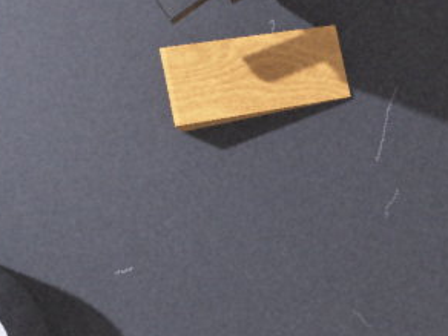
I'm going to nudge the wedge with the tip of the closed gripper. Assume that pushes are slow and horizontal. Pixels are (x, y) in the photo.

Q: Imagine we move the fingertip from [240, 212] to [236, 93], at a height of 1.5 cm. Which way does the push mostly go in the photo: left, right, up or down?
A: up

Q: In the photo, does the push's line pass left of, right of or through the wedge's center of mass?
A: Through it

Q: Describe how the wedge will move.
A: It slides along with almost no turn.
